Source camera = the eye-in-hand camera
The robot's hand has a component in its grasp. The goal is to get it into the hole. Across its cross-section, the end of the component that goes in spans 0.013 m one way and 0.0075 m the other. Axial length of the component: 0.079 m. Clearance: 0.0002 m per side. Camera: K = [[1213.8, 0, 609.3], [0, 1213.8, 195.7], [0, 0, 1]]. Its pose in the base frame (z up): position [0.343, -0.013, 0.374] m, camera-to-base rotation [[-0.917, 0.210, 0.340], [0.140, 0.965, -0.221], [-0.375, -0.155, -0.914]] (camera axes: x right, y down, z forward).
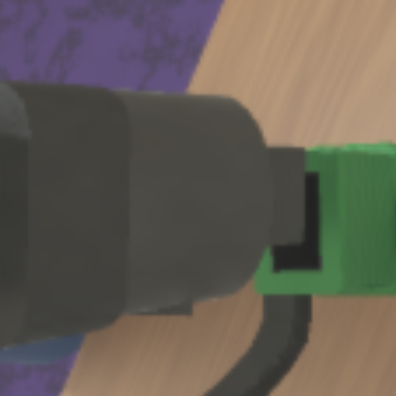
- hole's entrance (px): (294, 222)
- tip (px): (283, 192)
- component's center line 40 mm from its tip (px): (52, 207)
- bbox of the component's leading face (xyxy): [260, 146, 306, 239]
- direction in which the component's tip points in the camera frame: [0.36, -0.04, 0.93]
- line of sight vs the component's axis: 36°
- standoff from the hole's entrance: 2.5 mm
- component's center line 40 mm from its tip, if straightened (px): (56, 192)
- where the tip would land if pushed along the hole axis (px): (294, 192)

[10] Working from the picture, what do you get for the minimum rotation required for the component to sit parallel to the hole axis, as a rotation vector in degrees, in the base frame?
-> [2, -1, 0]

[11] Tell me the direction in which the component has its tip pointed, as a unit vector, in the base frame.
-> [-0.03, -0.19, -0.98]

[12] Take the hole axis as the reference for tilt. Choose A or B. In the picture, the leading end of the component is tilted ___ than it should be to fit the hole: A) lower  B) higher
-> B

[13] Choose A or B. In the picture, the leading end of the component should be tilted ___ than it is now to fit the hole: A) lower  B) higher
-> A

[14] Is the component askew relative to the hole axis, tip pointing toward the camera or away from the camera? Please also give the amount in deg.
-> toward, 1°

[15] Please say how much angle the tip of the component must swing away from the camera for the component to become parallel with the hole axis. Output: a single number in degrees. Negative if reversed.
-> 1

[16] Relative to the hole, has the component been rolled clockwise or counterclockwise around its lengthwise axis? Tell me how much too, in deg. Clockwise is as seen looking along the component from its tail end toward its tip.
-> clockwise, 6°
